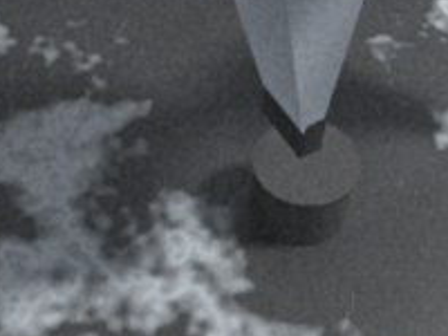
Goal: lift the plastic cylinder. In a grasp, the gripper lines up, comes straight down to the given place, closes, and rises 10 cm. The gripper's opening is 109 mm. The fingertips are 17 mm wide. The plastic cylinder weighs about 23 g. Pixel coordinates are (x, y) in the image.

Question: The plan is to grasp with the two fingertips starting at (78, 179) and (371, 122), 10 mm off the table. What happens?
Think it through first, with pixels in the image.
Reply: Way in: clear.
The fingers overlap it by 15 mm from their tips.
They only catch its edge, so the first finger pushes it aside.
Answer: A finger catches its edge, and pushes it aside.
